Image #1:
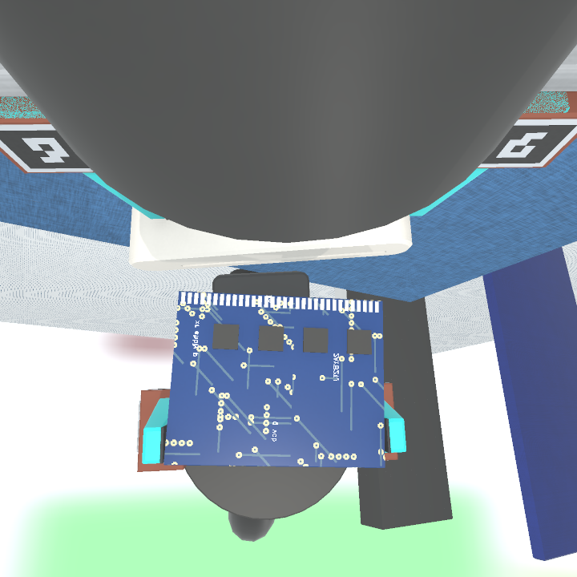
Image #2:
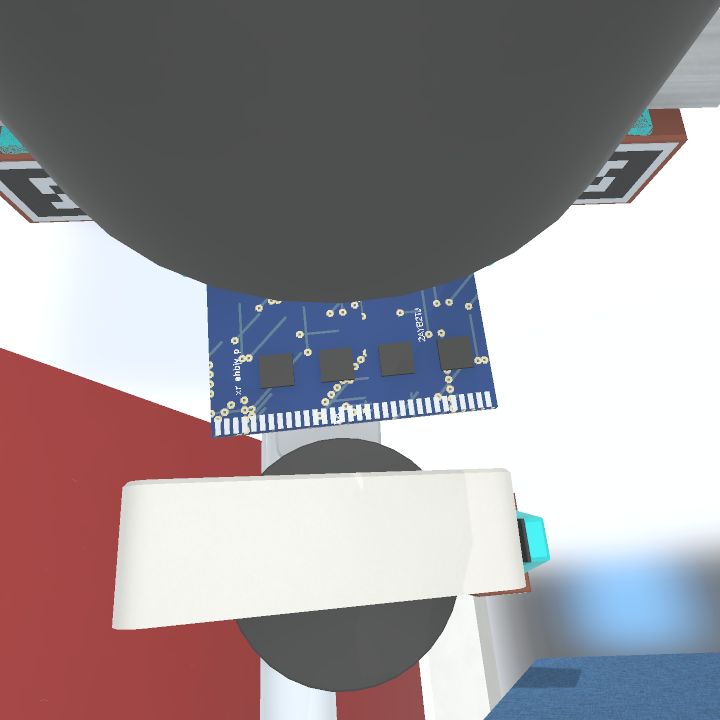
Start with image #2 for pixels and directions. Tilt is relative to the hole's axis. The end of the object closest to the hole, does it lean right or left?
It leans right.
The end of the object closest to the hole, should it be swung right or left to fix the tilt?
It should be swung left.
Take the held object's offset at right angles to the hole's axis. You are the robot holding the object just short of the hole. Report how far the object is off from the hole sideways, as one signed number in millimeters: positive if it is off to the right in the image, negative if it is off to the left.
+1.1 mm
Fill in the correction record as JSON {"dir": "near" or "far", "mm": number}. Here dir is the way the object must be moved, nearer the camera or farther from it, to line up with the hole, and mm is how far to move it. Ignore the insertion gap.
{"dir": "far", "mm": 4.5}
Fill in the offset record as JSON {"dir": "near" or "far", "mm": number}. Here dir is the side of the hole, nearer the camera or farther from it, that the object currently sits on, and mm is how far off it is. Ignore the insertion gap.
{"dir": "near", "mm": 4.5}
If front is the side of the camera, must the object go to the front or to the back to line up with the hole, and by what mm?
To the back, 4.5 mm.
